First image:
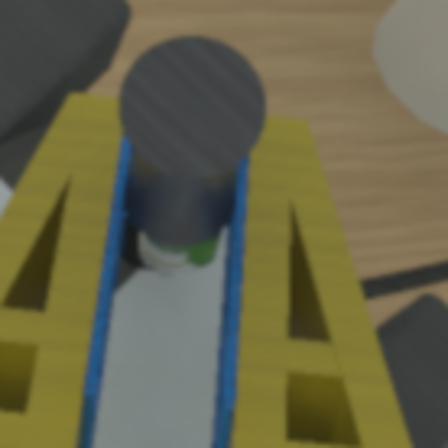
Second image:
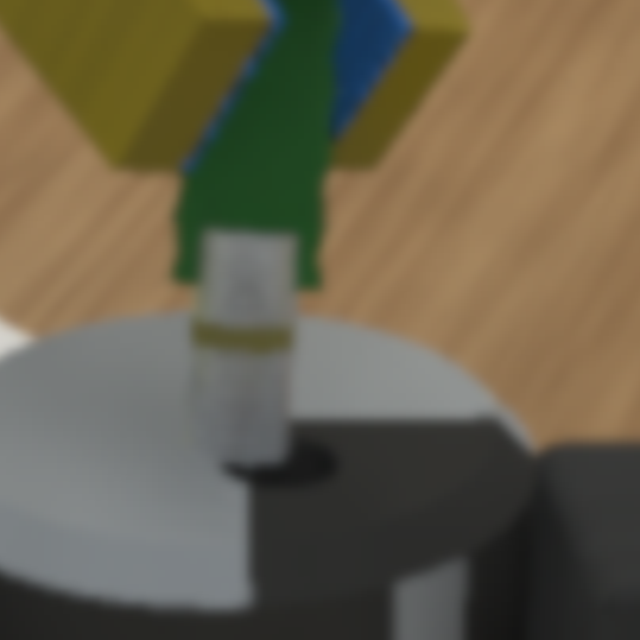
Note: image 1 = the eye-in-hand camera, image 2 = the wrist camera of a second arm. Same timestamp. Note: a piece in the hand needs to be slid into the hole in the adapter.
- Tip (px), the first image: (172, 246)
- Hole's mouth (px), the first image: (145, 233)
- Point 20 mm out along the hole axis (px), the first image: (201, 156)
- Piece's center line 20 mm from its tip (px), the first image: (179, 201)
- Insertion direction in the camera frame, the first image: [-0.30, 0.29, 0.91]
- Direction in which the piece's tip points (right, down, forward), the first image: [-0.10, 0.17, 0.98]
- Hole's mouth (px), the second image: (280, 461)
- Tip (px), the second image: (235, 453)
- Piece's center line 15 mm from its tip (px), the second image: (252, 183)
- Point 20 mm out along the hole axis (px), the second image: (284, 114)
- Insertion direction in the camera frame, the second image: [0.01, 0.90, 0.44]
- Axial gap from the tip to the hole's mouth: 1 mm
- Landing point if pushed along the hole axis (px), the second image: (235, 466)
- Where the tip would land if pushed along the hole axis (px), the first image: (170, 249)
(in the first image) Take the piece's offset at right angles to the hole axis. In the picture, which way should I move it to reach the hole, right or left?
left
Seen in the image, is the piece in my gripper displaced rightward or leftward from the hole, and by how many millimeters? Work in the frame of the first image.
Rightward, 2 mm
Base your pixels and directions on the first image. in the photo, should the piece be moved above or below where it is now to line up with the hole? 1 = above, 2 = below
1
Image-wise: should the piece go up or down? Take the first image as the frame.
Up
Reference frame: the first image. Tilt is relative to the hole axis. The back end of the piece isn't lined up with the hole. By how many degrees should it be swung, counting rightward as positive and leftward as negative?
+12°
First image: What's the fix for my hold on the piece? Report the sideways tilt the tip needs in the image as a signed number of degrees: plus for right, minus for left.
-12°
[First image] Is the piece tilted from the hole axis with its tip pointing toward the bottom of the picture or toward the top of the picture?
Up
